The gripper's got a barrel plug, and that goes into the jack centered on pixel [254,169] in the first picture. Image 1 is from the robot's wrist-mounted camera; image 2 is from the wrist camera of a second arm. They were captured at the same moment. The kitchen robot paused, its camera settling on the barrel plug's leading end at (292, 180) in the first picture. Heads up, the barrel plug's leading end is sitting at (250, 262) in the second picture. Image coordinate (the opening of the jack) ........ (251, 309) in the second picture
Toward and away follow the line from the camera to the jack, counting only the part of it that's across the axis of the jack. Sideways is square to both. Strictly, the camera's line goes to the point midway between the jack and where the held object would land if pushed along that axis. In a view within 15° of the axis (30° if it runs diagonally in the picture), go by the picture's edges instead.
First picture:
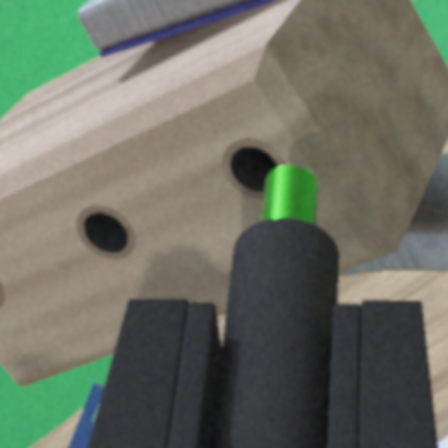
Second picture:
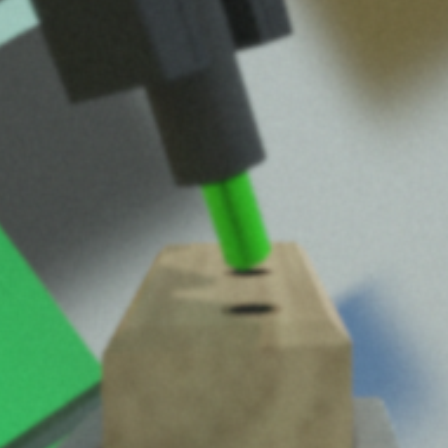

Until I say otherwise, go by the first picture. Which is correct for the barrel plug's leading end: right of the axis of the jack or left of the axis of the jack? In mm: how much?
Right, 4.0 mm
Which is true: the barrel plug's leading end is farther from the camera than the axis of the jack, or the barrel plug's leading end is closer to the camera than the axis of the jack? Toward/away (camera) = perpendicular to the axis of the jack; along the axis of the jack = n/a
Closer
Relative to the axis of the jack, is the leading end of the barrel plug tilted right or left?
Left
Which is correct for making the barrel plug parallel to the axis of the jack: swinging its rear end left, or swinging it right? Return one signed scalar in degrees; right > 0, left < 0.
-17.8
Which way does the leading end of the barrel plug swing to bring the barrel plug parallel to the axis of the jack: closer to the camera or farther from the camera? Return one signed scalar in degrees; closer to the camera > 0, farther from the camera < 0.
-2.0
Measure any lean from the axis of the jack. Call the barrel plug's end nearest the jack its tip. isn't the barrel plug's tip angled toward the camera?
yes
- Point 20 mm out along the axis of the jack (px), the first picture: (186, 270)
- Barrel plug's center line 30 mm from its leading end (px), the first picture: (274, 410)
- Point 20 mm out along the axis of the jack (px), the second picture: (250, 146)
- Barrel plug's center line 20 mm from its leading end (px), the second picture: (196, 92)
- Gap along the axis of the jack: 7.3 mm
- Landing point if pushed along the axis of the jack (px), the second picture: (250, 326)
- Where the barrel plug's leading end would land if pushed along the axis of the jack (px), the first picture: (313, 145)
